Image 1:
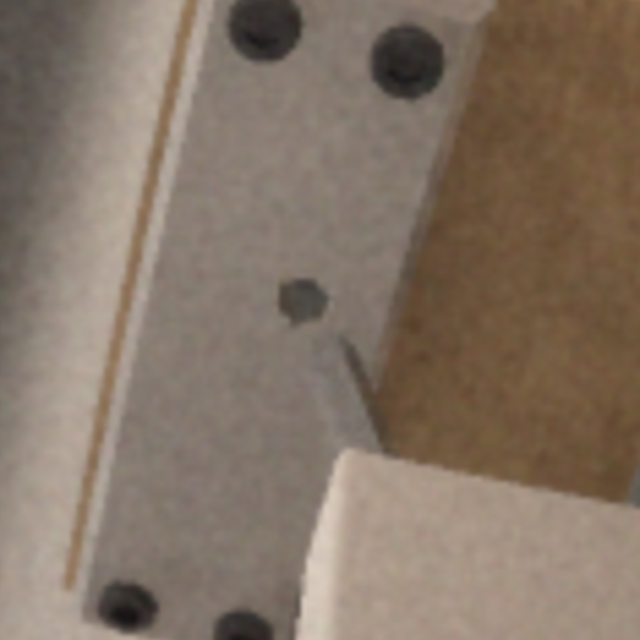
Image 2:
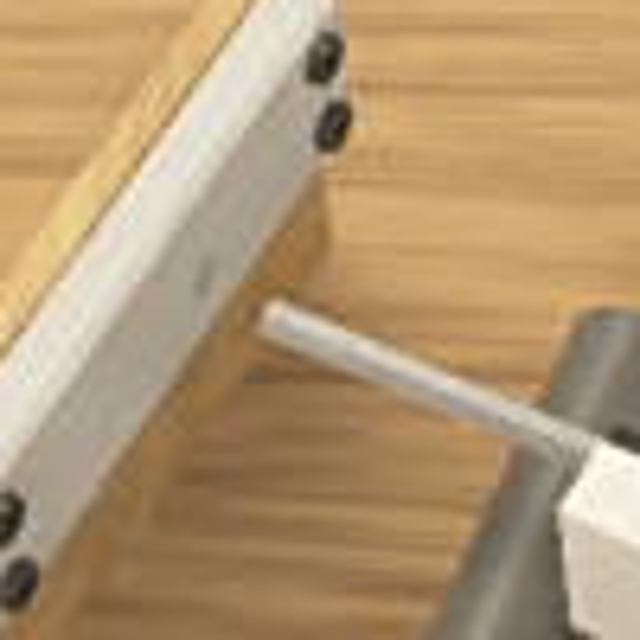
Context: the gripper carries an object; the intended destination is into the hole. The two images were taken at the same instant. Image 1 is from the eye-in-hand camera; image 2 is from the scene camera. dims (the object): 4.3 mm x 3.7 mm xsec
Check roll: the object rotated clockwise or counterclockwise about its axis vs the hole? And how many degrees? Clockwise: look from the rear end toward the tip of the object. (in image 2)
Unclear from this view: somewhere between 14 degrees clockwise and 15 degrees counterclockwise. A closer look or another angle would help.
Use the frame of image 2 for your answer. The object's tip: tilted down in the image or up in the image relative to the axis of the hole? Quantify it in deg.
Up, 1 degree
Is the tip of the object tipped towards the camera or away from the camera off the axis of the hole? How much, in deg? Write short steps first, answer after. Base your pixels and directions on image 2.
If it were straight, the object would be seen about 69° from end-on
It's seen about 84° from end-on
Its rear end leans 84 - 69 = 15° away from the camera, so its tip points towards the camera
Answer: Towards, 15 degrees
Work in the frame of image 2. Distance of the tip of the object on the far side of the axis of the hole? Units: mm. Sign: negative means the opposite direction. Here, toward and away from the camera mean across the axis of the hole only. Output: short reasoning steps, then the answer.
Image 2: tip at (264, 315), hole at (208, 275)
Image 1: tip at (329, 353), hole at (302, 302)
Let g be the gap along the axis, d the offset away from image 2's camera, and s the offset downward in image 2
s ≈ 1.6 mm
In image 2 it looks 6.8 mm out along the axis: 0.93 g + 0.37 d = 6.8
In image 1 it looks 2.8 mm across the axis (right is positive): 0.9 d + 0.44 s = 2.8
Solving: g = 6.4 mm, d = 2.3 mm
Answer: 2.3
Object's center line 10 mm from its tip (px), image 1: (353, 418)
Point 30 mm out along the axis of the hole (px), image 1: (263, 529)
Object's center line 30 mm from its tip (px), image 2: (534, 430)
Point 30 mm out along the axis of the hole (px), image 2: (466, 379)
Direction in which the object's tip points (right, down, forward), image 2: [-0.92, -0.39, 0.04]
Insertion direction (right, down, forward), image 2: [-0.90, -0.33, 0.29]
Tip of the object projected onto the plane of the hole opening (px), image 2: (210, 293)
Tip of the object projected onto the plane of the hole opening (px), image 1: (335, 312)
